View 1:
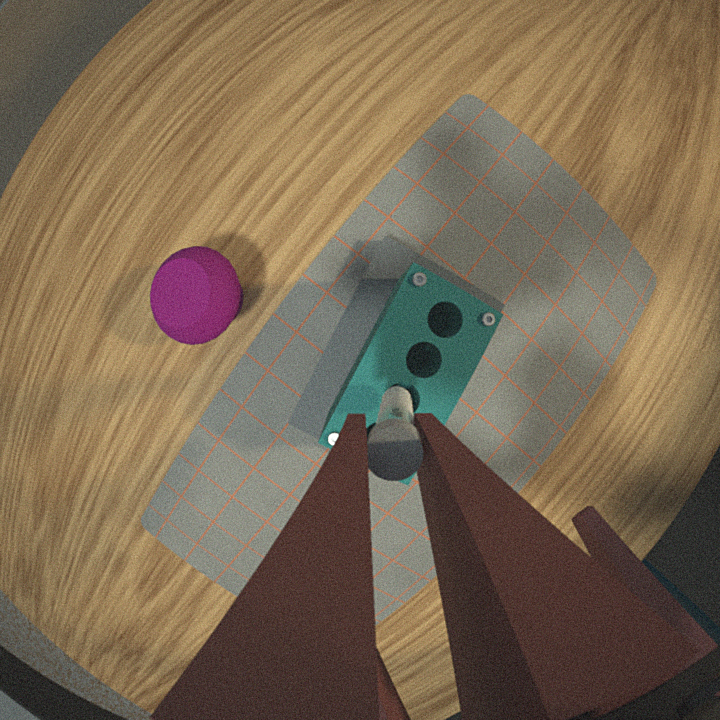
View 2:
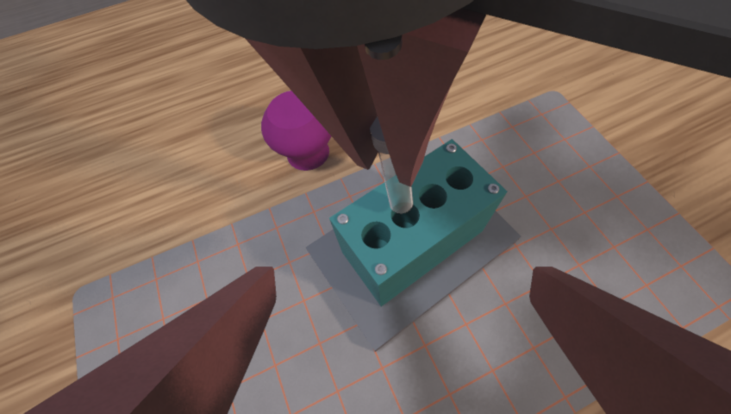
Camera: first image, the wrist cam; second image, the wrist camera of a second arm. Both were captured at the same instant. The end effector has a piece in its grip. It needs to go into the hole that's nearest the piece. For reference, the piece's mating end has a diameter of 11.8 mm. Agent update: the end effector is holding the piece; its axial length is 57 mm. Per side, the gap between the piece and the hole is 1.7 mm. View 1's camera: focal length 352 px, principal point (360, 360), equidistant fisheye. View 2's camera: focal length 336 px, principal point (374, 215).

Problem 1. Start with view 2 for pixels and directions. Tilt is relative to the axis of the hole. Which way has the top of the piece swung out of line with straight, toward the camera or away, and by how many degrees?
Away from the camera, 2°
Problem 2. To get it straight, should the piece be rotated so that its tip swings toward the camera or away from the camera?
Away from the camera
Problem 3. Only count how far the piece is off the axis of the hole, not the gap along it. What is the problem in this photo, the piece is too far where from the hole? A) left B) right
A
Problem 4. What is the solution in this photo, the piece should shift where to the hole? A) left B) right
B
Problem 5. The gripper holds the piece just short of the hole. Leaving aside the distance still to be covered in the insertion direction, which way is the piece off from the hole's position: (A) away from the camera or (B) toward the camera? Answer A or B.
A
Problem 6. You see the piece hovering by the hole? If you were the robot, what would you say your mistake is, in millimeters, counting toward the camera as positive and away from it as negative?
-2.4 mm
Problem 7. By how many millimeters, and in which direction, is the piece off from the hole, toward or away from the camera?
2.4 mm away from the camera
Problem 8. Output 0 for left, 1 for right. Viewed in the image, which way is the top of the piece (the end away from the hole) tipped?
0
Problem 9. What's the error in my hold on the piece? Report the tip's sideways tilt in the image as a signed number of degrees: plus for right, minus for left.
6°
